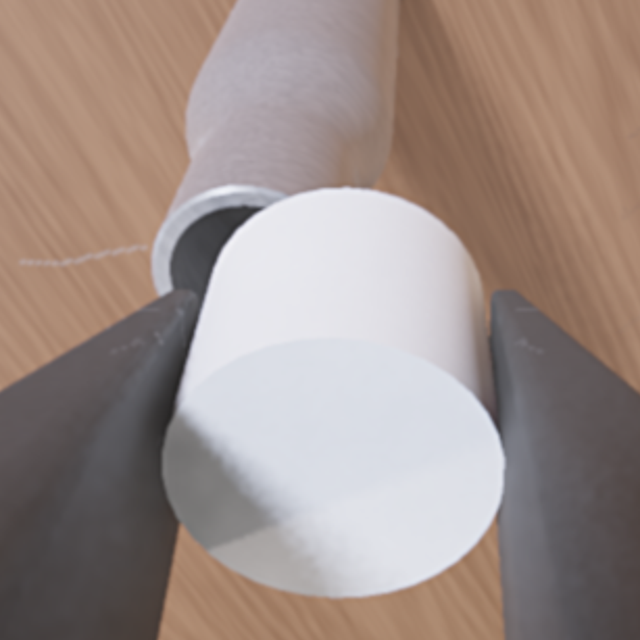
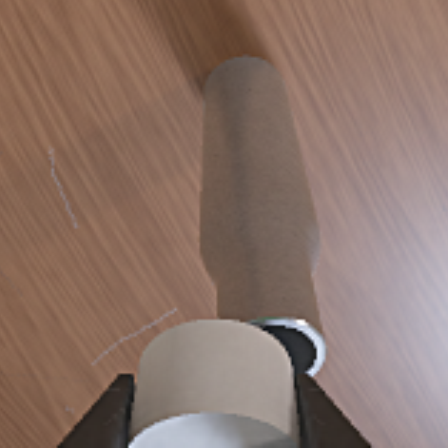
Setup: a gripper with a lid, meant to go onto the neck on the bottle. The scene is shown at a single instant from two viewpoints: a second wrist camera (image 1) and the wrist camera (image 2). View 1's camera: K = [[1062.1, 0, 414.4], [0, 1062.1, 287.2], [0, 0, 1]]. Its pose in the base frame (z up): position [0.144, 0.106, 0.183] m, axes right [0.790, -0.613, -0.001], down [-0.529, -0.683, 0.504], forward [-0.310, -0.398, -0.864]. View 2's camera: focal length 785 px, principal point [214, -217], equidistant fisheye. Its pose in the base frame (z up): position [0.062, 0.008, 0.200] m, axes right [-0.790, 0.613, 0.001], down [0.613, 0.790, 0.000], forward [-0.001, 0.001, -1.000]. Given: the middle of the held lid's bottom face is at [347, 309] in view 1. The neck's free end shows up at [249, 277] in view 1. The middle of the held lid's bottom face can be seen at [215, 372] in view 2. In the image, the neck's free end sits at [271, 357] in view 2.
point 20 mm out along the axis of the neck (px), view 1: [208, 426]
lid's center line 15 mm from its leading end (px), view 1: [337, 430]
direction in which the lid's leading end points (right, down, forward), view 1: [-0.01, -0.52, 0.85]
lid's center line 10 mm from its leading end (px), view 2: [214, 418]
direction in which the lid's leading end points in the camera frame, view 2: [0.01, 0.02, 1.00]
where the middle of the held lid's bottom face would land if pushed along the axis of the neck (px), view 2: [215, 355]
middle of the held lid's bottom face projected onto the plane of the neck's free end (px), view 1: [350, 283]

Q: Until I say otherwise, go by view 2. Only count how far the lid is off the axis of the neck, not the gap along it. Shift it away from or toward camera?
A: Away
